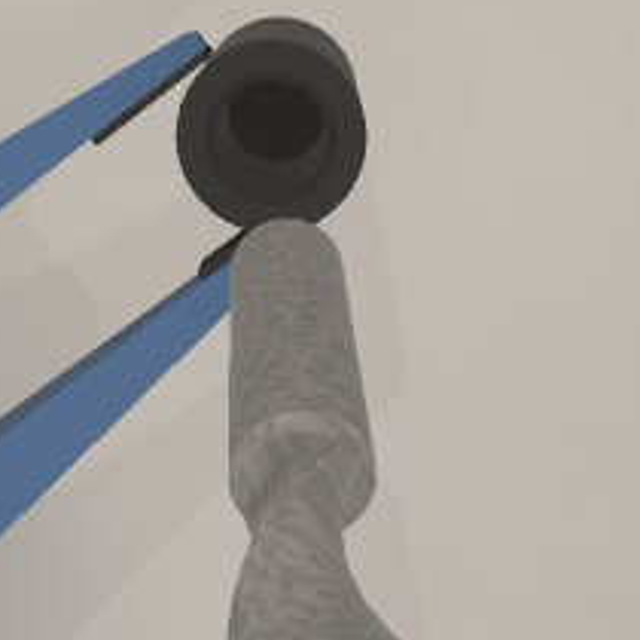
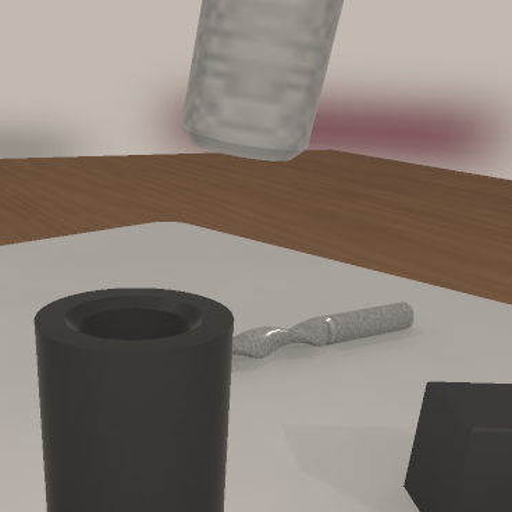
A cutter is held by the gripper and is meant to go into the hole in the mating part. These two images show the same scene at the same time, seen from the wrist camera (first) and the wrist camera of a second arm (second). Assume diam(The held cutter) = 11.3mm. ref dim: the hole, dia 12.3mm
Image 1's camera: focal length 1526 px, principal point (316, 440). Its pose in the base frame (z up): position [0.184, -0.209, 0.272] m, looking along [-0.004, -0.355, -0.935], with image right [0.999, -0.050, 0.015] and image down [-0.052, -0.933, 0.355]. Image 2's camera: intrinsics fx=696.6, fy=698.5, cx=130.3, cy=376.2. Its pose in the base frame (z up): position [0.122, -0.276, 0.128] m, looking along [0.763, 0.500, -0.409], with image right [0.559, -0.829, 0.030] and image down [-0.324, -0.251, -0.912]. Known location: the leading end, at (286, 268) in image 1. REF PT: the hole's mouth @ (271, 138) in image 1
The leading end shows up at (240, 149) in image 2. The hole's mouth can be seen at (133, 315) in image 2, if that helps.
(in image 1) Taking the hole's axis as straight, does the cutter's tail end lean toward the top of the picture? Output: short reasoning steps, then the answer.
Leading end at (286, 268)
50 mm back along its center line: (306, 521)
If it were straight, that would be at (273, 421)
The difference has a component of 102.5 px toward the bottom of the picture
At about 13.26 px/mm, that's 102.5 / 13.26 = 7.7 mm
Its tail end leans asin(7.7 / 50) = 9° that way, so its leading end points toward the top of the picture
Final answer: no
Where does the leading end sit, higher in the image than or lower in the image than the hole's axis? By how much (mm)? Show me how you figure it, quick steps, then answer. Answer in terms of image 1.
Leading end at (286, 268), hole at (271, 138)
Gap along the axis ≈ 17.2 mm
Pushed straight in, it lands at (289, 235)
Its miss has a component of 96.6 px toward the bottom of the picture
Scale that way ≈ 9.07 px/mm
Offset = 96.6 / 9.07 = 10.7 mm
Final answer: lower, 10.7 mm
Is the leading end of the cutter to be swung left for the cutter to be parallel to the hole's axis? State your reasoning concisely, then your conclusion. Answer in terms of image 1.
Leading end at (286, 268)
50 mm back along its center line: (306, 521)
If it were straight, that would be at (273, 421)
The difference has a component of 32.0 px right
At about 14.03 px/mm, that's 32.0 / 14.03 = 2.3 mm
Its tail end leans asin(2.3 / 50) = 3° that way, so its leading end points left
Final answer: no
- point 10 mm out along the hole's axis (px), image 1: (268, 151)
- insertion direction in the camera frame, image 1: [0.00, -0.32, 0.95]
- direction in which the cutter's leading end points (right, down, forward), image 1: [-0.05, -0.46, 0.88]
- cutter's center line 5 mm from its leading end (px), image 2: (253, 89)
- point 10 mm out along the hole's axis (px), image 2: (133, 220)
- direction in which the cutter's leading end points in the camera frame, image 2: [-0.14, 0.88, 0.45]
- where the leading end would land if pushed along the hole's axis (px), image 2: (231, 330)
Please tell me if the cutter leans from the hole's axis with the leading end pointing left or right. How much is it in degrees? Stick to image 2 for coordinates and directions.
left, 9°
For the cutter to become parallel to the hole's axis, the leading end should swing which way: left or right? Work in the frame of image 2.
right
